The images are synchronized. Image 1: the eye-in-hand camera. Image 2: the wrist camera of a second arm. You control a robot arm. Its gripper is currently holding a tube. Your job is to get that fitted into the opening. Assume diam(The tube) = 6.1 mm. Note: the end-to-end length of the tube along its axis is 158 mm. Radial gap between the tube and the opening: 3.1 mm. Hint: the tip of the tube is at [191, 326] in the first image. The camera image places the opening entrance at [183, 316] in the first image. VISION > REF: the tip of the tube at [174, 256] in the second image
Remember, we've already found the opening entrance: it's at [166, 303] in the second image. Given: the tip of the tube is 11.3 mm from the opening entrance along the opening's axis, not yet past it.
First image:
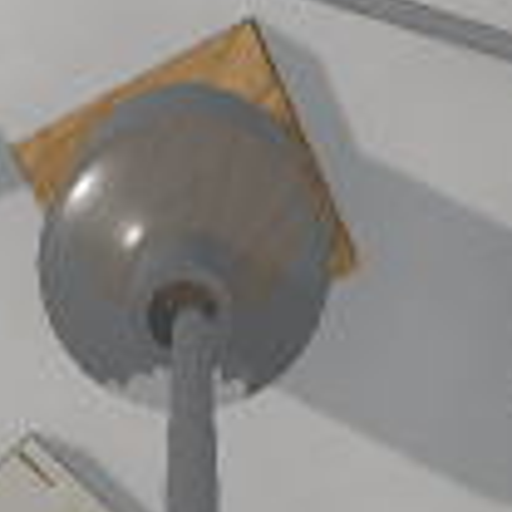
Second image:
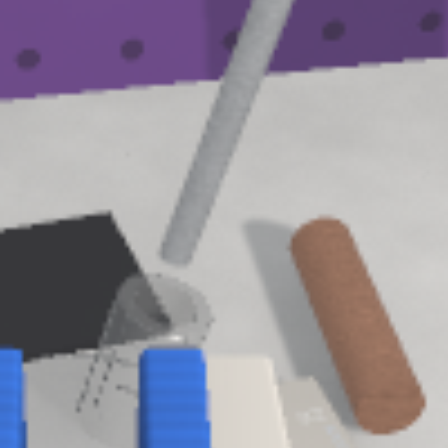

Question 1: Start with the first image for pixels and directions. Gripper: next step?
It's lined up and straight, so push it straight in.
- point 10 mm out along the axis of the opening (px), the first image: [182, 330]
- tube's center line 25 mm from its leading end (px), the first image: [191, 366]
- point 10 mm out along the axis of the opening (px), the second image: [181, 263]
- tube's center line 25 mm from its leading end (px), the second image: [217, 144]
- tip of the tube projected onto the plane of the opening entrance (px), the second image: [157, 302]
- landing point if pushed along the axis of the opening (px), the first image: [191, 311]

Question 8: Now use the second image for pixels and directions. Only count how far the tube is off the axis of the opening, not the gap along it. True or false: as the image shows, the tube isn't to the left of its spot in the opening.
False
